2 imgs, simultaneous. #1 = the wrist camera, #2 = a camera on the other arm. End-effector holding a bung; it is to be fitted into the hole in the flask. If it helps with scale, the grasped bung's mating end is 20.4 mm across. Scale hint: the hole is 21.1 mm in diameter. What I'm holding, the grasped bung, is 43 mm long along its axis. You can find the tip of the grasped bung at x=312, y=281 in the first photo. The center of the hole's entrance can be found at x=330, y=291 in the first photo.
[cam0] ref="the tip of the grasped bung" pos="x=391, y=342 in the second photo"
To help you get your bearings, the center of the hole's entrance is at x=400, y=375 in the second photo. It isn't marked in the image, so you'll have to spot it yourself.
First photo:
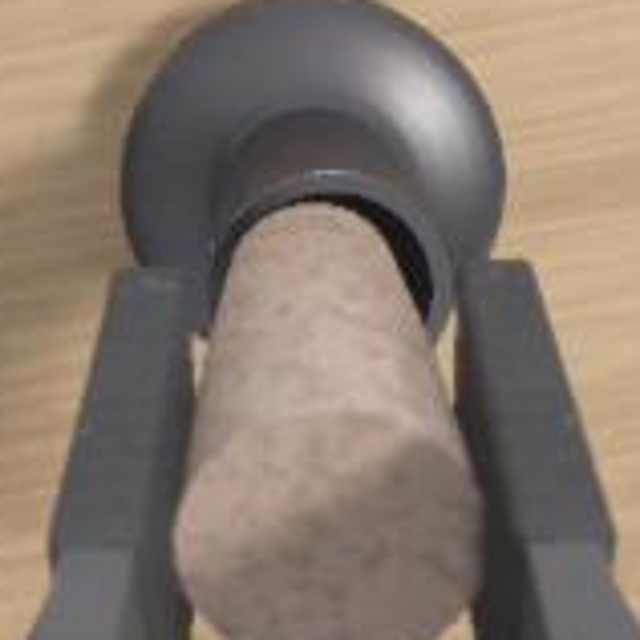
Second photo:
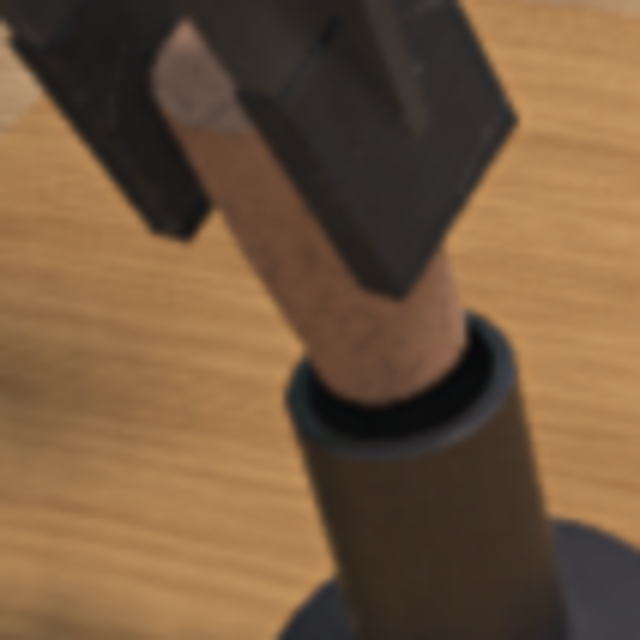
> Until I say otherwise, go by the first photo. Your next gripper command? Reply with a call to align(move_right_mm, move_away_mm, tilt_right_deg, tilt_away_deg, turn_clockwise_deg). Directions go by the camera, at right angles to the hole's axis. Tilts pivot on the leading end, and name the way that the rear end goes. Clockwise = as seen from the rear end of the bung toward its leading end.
align(1.7, 2.2, 2, -9, 0)
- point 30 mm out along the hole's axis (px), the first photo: x=350, y=401
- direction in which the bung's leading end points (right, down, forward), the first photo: [0.01, -0.35, 0.94]
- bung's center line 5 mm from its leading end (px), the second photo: x=378, y=312
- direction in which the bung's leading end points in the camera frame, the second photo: [0.13, 0.66, 0.74]
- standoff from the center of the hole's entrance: 3 mm
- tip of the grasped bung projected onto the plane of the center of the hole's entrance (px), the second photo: x=396, y=359
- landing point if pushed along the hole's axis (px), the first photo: x=311, y=273
